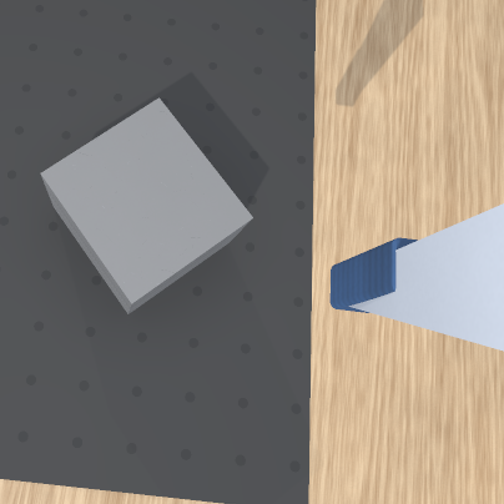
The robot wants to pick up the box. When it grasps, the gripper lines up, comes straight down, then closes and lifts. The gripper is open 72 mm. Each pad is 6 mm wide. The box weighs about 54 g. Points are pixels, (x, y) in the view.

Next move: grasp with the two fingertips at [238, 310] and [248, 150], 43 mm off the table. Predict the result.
A finger catches its edge, and pushes it aside.
